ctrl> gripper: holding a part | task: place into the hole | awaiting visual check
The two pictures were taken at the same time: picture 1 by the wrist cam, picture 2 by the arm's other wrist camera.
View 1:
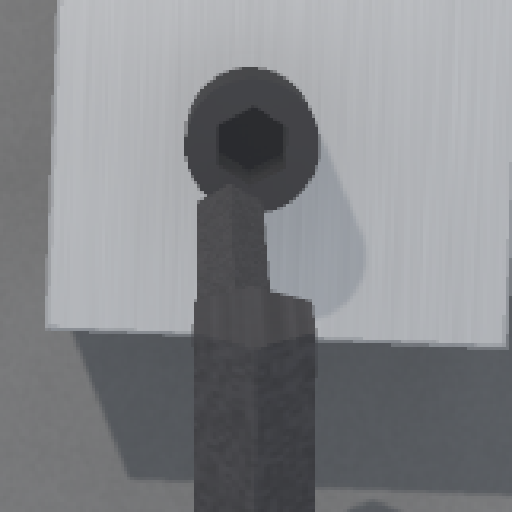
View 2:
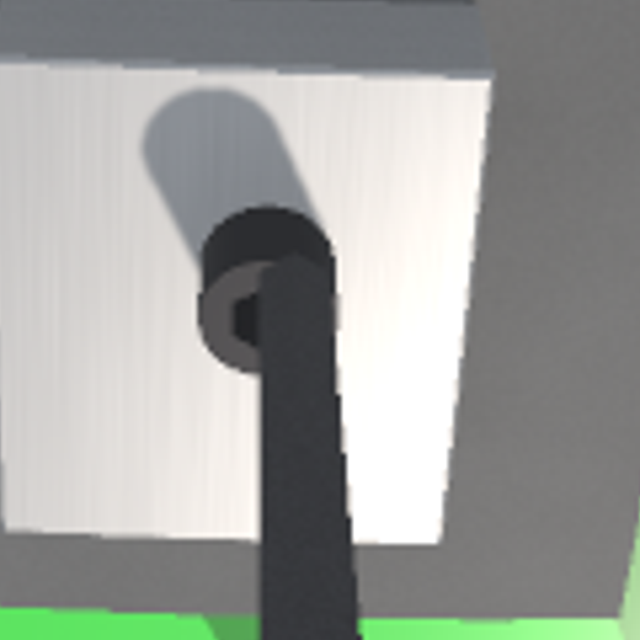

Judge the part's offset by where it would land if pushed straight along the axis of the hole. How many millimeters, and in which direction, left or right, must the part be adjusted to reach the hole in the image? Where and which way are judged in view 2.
2.0 mm, left
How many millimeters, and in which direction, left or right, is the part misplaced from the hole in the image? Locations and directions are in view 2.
2.0 mm, right
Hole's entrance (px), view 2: (268, 320)
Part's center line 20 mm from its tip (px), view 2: (298, 400)
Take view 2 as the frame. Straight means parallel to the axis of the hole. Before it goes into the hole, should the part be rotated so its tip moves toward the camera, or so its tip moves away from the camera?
It should be rotated so its tip moves toward the camera.
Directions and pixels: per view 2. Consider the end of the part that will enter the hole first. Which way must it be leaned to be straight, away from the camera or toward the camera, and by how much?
Toward the camera, 12°
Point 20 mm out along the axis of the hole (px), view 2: (270, 482)
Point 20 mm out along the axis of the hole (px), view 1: (259, 190)
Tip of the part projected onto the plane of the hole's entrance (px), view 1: (229, 209)
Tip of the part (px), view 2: (293, 288)
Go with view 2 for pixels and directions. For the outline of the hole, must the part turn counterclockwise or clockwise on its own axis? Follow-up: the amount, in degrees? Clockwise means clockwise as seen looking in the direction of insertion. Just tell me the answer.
Clockwise, 2 degrees
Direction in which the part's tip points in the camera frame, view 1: [0.00, -0.21, 0.98]
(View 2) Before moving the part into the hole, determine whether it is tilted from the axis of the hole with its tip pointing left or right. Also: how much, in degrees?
0 degrees
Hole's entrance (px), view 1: (252, 146)
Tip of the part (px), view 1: (229, 217)
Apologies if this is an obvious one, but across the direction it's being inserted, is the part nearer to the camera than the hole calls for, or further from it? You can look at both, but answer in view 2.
nearer
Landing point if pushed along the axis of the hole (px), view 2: (293, 264)
